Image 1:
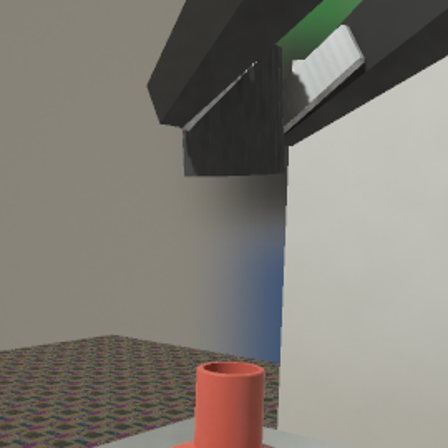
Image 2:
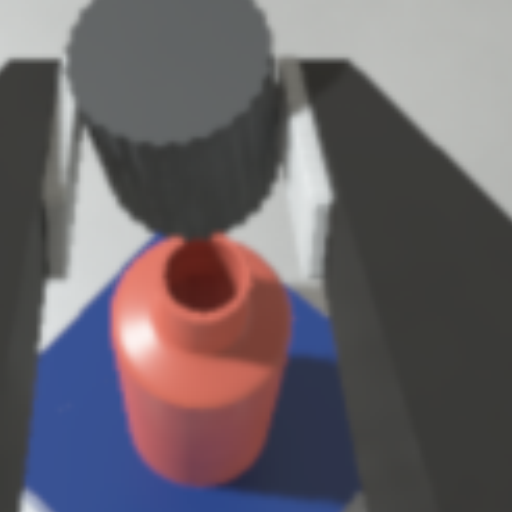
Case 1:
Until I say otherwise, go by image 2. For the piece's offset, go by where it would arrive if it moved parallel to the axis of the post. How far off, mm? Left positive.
1.5 mm

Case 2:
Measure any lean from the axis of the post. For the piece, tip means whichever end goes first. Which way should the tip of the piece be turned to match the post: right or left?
Left

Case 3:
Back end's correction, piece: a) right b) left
a

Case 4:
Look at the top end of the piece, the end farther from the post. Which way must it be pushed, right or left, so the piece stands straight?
Right
